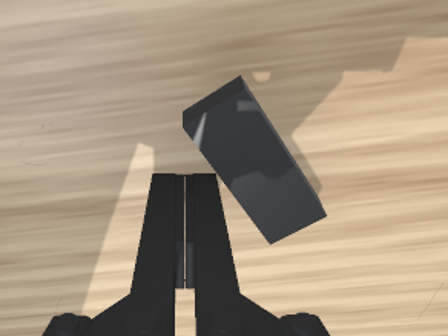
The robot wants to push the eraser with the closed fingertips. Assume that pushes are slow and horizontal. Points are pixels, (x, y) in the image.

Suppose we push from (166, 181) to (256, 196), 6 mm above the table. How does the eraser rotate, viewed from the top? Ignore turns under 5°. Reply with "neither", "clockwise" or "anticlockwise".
anticlockwise
